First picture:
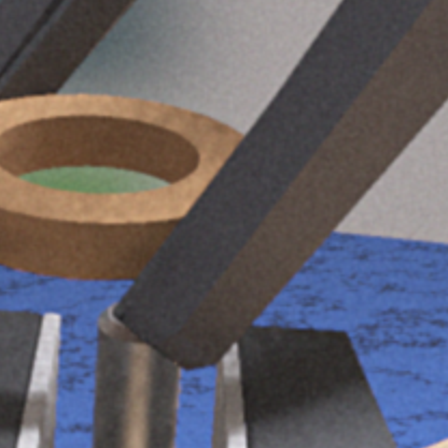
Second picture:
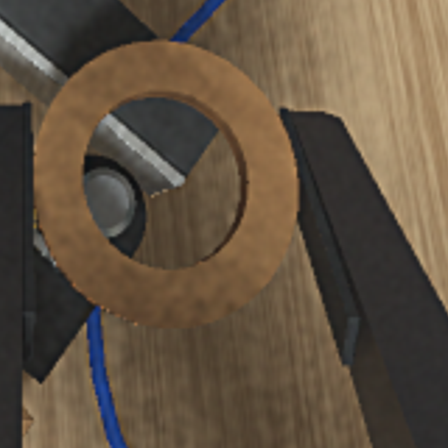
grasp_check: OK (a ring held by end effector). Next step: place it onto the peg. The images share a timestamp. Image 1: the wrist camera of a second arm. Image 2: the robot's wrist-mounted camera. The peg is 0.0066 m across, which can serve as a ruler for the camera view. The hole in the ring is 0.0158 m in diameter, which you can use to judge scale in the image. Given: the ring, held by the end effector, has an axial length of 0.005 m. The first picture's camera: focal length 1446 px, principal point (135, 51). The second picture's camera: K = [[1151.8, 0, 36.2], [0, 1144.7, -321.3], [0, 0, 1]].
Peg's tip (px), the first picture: (141, 313)
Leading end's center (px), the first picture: (92, 206)
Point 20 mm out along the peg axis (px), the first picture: (157, 65)
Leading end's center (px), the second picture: (159, 181)
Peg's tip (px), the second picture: (104, 201)
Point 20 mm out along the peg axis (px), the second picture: (122, 185)
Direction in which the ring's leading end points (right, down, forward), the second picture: [-0.03, 0.48, 0.88]
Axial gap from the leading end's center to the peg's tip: 7 mm
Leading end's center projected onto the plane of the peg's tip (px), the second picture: (151, 187)
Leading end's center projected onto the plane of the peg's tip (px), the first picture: (88, 292)
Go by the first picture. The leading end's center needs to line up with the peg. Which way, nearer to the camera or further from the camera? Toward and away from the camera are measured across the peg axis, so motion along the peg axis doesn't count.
Nearer
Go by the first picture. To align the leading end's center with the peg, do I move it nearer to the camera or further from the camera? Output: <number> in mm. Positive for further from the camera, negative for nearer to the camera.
-3
